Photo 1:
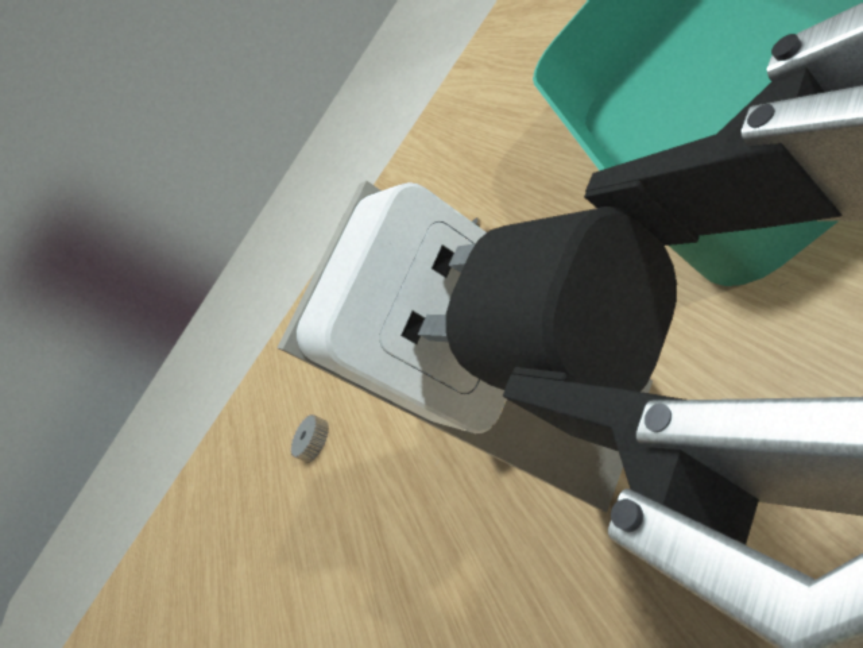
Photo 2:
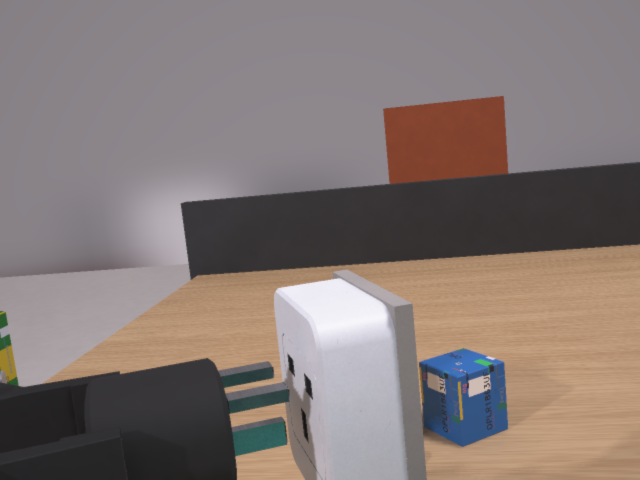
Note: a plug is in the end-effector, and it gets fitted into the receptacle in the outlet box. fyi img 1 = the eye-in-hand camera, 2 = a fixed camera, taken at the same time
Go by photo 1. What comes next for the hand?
It's lined up and straight, so slide it straight in.
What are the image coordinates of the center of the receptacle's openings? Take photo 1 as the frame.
(453, 309)
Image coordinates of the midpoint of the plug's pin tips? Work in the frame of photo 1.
(466, 308)
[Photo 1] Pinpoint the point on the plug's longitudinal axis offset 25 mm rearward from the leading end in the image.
(521, 308)
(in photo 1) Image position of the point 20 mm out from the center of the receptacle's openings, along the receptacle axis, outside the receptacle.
(493, 308)
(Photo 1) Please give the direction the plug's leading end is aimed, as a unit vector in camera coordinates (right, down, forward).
[-0.52, -0.02, 0.85]
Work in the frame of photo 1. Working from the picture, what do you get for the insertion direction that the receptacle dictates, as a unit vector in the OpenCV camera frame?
[-0.52, -0.02, 0.85]
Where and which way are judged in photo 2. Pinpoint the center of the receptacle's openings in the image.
(302, 403)
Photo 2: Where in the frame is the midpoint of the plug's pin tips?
(282, 408)
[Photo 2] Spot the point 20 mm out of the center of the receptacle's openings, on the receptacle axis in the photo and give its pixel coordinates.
(241, 416)
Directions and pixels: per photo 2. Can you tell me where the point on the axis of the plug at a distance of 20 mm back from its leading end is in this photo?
(220, 421)
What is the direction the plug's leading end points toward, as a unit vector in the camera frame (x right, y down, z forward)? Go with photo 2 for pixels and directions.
[0.96, -0.14, 0.26]
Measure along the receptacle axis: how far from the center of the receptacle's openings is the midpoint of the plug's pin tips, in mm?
6.6 mm
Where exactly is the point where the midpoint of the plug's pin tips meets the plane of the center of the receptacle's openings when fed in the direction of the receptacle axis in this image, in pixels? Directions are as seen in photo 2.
(302, 404)
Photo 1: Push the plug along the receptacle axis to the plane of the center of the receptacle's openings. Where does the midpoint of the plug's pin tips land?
(454, 308)
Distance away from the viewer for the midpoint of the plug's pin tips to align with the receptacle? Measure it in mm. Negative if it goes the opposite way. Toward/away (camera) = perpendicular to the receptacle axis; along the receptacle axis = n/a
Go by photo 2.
0.2
